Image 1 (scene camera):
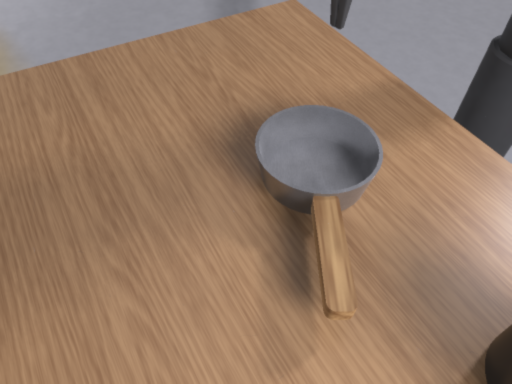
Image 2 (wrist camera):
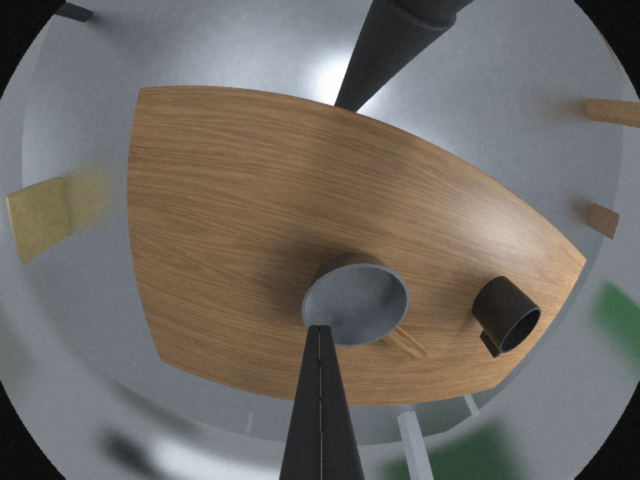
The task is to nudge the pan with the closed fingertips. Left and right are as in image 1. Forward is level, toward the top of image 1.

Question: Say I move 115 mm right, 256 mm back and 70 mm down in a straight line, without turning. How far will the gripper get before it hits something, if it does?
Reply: About 258 mm
